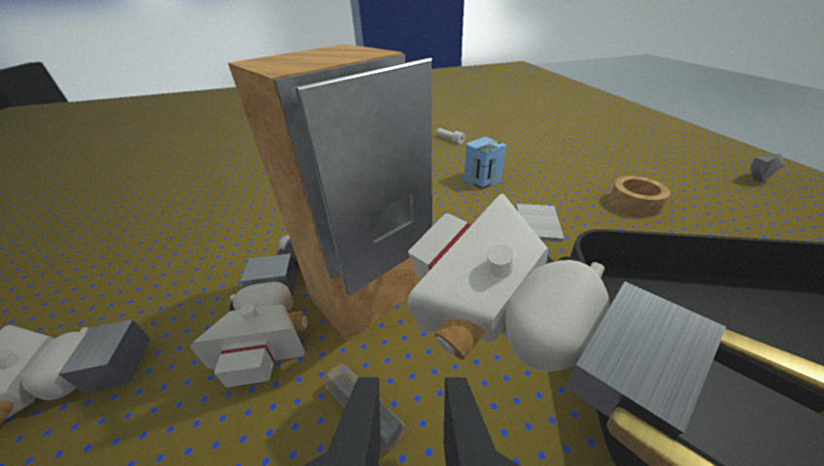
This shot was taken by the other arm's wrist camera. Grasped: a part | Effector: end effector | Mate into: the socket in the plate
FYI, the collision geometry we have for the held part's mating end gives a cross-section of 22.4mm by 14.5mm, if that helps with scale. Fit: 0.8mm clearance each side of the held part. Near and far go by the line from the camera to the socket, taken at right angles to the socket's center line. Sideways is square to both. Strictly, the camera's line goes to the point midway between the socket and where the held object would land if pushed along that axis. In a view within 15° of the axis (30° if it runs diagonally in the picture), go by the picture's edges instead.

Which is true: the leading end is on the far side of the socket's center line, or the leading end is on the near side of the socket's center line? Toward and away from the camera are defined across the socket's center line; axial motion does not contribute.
Near side
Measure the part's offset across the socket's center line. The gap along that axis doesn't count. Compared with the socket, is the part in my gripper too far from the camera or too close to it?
It's too close to the camera.
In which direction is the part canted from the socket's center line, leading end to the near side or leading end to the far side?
Near side
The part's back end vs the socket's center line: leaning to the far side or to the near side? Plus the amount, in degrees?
Far side, 3°
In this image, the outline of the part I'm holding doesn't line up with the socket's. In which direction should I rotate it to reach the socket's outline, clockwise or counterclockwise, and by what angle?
Clockwise, 15°.
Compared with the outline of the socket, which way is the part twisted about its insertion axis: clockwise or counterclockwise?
It's twisted counterclockwise.
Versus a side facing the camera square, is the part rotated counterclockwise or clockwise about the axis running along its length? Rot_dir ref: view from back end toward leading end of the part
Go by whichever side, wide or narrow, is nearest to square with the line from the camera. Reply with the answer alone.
Clockwise
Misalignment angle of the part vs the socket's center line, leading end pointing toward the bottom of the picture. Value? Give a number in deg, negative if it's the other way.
3
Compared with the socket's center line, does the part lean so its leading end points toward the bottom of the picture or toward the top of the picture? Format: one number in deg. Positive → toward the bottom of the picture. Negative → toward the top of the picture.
3
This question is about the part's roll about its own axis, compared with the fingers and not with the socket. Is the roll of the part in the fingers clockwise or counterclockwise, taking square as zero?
Counterclockwise
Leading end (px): (430, 243)
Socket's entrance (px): (393, 218)
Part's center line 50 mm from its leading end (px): (558, 315)
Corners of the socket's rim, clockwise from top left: (369, 214), (412, 192), (413, 221), (373, 244)
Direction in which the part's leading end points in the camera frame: [-0.72, -0.40, 0.57]
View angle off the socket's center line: 49°
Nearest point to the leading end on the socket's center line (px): (437, 246)
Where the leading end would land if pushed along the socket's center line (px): (386, 214)
